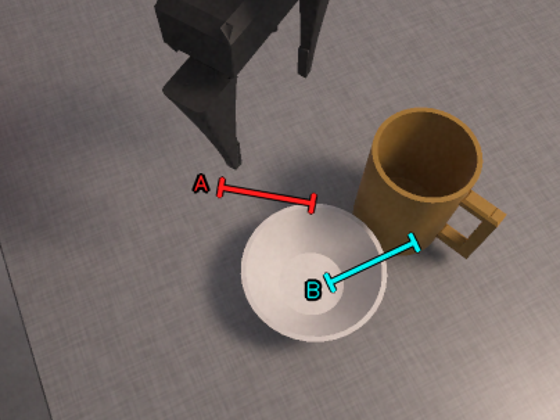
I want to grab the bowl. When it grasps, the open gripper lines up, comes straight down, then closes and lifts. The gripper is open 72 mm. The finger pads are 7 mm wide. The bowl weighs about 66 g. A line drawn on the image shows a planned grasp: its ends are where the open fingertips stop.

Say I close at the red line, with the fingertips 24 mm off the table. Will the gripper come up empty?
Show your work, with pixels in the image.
Open fingertips: (220, 187) and (312, 203)
Way in: clear.
Between the pads: nothing. They close 3 mm to the side of it.
Answer: Yes
